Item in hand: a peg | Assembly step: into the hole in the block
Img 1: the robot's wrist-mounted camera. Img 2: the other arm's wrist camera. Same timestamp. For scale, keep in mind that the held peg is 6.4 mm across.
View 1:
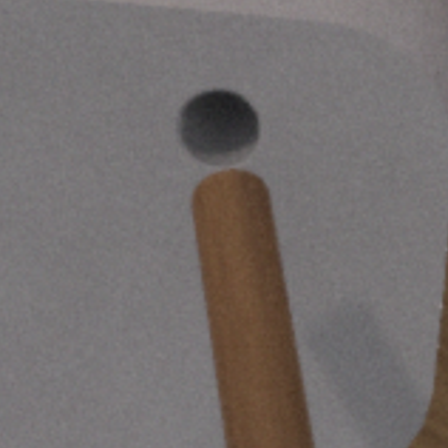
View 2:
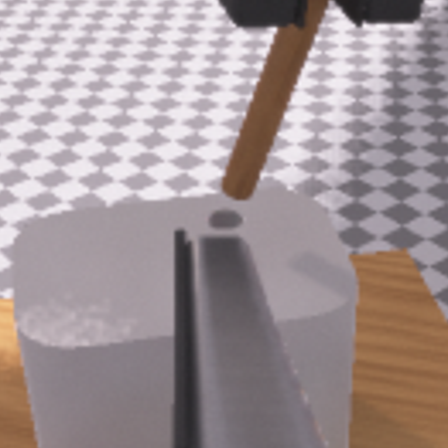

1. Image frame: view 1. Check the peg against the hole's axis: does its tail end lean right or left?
Right
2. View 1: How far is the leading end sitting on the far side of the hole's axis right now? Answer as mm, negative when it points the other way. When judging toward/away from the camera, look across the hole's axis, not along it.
2.0
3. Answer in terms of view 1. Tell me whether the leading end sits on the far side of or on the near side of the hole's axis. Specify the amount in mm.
Far side, 2.0 mm
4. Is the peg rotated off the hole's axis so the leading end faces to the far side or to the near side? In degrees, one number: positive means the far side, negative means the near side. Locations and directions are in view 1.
-13.2
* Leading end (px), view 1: (230, 200)
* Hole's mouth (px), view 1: (219, 130)
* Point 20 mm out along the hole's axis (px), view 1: (186, 224)
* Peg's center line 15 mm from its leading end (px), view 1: (251, 326)
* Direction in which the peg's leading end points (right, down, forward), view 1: [-0.13, -0.70, 0.71]
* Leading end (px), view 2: (237, 187)
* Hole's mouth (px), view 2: (225, 219)
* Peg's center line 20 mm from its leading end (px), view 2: (267, 108)
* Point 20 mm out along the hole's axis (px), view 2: (221, 126)
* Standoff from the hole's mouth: 8.3 mm
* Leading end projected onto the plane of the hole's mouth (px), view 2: (238, 225)
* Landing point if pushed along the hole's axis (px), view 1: (242, 162)
